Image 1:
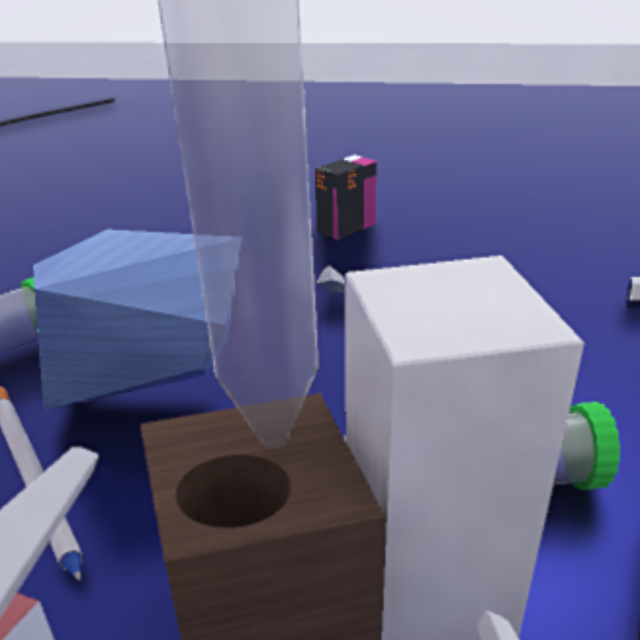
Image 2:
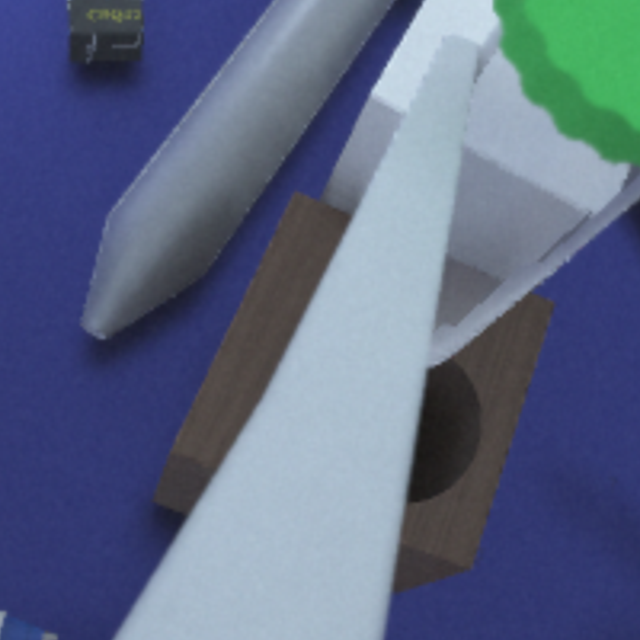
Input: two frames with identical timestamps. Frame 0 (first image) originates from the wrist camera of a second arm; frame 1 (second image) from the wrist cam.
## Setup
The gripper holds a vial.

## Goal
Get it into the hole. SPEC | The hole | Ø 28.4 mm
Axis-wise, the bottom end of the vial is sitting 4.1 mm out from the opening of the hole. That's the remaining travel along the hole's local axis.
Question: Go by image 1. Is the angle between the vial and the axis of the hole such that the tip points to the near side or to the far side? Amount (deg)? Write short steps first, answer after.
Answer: If it were straight, the vial would be seen about 54° from end-on
It's seen about 54° from end-on
Its tail end leans 54 - 54 = 0°
Answer: 0°
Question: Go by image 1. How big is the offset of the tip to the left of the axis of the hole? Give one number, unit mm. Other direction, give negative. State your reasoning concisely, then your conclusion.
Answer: Tip at (274, 441), hole at (233, 489)
Gap along the axis ≈ 4.1 mm
Pushed straight in, it lands at (275, 454)
Its miss has a component of 45.0 px right
Scale that way ≈ 3.98 px/mm
Offset = 45.0 / 3.98 = 11.3 mm
Answer: -11.3
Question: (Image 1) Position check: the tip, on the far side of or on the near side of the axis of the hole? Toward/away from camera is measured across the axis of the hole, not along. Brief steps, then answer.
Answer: Image 1: tip at (274, 441), hole at (233, 489)
Image 2: tip at (383, 326), hole at (406, 420)
Let g be the gap along the axis, d the offset away from image 1's camera, and s the offset to the right in image 1
s ≈ 11.3 mm
In image 1 it looks 10.8 mm out along the axis: 0.78 g + 0.63 d - 0.02 s = 10.8
In image 2 it looks -15.8 mm across the axis (down is positive): -0.93 d - 0.37 s = -15.8
Solving: g = 4.0 mm, d = 12.5 mm
Answer: far side
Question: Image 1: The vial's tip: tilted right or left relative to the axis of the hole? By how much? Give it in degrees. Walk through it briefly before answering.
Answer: Tip at (274, 441)
50 mm back along its center line: (254, 252)
If it were straight, that would be at (260, 251)
The difference has a component of 5.4 px left
At about 4.7 px/mm, that's 5.4 / 4.7 = 1.1 mm
Its tail end leans asin(1.1 / 50) = 1° that way, so its tip points right
Answer: 1° right
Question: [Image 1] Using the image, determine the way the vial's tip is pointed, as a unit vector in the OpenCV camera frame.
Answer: [0.06, 0.76, 0.65]
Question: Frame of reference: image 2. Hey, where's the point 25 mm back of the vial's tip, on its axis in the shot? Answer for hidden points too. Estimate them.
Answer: (414, 291)
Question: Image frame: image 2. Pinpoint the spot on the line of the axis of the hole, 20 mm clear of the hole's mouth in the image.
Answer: (433, 398)
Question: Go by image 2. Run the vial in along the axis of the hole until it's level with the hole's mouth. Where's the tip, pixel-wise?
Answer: (379, 332)
